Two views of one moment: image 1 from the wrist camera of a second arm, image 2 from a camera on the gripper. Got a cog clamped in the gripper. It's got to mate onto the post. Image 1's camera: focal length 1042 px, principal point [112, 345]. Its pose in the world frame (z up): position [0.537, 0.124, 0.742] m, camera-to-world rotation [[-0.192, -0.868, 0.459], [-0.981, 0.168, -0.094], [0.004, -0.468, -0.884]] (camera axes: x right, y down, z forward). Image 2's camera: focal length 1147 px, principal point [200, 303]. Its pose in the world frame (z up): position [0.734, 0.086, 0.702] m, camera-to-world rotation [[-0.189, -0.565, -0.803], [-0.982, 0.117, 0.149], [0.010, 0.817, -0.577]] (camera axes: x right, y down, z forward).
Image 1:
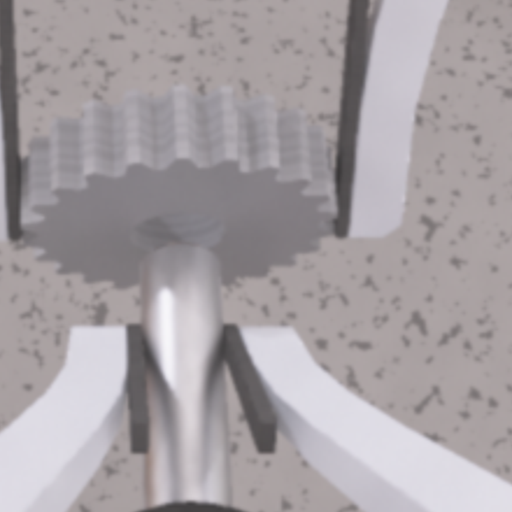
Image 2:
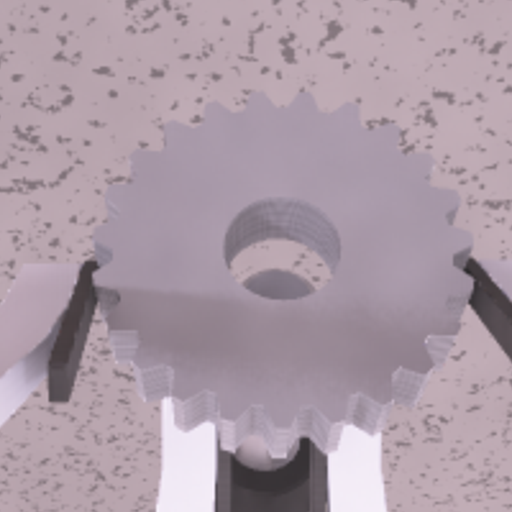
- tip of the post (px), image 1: [179, 258]
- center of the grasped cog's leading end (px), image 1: [177, 234]
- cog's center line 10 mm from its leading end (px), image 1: [175, 172]
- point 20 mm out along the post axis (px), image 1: [175, 146]
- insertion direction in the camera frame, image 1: [0.00, 0.89, -0.46]
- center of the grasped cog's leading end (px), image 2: [278, 287]
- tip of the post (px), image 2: [277, 298]
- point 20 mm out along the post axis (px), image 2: [287, 198]
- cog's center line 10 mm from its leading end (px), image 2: [282, 249]
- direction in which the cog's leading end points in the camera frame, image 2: [0.02, 0.44, 0.90]
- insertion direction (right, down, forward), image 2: [0.00, 0.57, 0.82]
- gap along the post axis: 4 mm
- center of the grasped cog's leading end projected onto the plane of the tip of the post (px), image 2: [276, 303]
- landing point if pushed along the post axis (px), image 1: [178, 255]
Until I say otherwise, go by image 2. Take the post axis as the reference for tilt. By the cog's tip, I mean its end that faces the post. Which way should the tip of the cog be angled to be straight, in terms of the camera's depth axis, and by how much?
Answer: Toward the camera, 9°
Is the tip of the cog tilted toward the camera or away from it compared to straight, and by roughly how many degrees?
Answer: Away from the camera, 9°
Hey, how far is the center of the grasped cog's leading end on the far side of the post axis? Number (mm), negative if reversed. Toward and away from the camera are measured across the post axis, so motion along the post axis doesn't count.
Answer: -1
